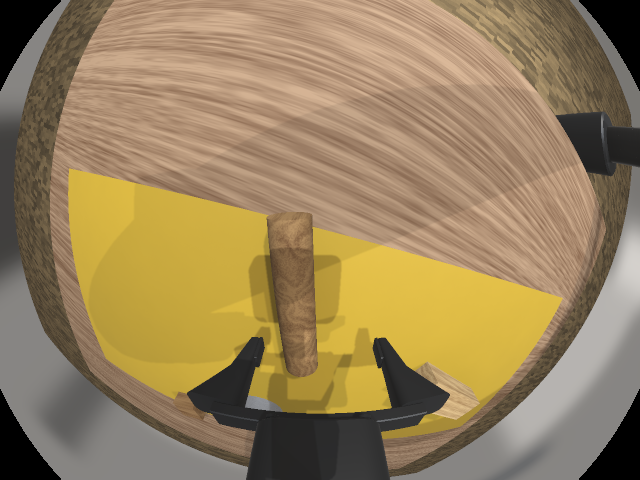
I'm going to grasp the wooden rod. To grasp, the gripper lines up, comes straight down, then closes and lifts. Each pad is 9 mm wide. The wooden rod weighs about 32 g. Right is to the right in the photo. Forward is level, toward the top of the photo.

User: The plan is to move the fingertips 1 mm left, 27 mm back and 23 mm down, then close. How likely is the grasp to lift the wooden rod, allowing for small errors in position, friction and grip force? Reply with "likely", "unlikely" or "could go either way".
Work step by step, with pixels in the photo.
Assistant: Open fingertips: (274, 347) and (361, 347)
Their height above the table: 9 mm
Way in: clear.
The fingers overlap it by 15 mm from their tips.
Width at the pads: 24 mm
Once gripped, the pads press on it about 5° from head-on.
Weight: about 32 g
Center of mass: (295, 306), 41 mm horizontally from the middle of where it's gripped
The pads can hold that.
Answer: likely
